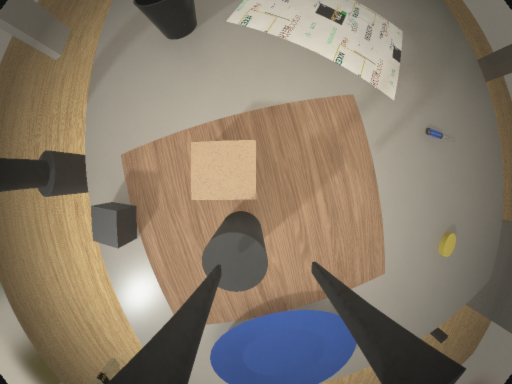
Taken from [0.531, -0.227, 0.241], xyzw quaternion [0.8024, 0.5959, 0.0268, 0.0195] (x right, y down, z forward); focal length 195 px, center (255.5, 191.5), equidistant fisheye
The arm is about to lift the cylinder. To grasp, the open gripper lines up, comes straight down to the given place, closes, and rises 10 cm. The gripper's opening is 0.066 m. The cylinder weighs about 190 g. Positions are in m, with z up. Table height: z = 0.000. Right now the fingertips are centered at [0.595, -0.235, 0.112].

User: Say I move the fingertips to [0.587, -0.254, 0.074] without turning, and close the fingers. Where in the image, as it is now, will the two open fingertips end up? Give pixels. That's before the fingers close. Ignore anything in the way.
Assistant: [205, 248] and [277, 248]

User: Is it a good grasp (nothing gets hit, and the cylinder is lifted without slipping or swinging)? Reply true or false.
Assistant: true

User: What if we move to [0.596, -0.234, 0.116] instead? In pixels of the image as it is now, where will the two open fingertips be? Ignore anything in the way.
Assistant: [223, 272] and [315, 269]

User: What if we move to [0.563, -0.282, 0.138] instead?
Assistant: [133, 254] and [234, 262]

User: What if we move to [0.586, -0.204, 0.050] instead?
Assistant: [257, 226] and [320, 223]

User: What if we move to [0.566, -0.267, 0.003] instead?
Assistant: [203, 215] and [256, 215]

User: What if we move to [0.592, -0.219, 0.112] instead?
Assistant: [241, 260] and [330, 256]

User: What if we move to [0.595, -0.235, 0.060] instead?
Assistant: [229, 246] and [296, 244]

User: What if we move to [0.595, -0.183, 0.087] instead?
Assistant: [286, 239] and [356, 234]

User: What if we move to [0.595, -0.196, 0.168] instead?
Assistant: [287, 301] and [403, 279]
